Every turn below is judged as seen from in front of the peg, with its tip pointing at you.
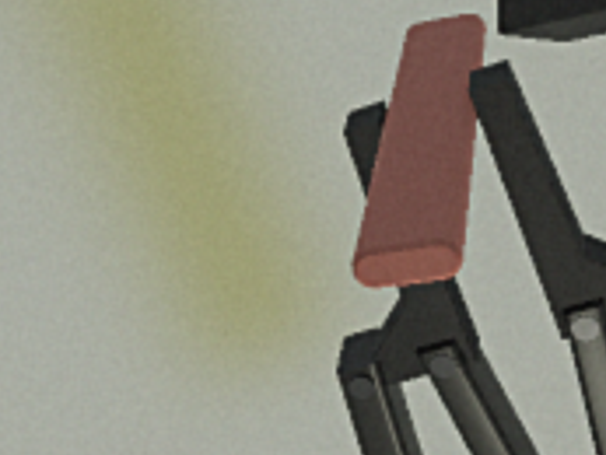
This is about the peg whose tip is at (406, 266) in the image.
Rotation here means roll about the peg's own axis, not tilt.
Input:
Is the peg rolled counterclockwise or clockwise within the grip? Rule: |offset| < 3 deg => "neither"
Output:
clockwise
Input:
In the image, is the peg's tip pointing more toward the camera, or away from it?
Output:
toward
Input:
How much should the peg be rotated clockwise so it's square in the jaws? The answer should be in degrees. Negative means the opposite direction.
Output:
-9
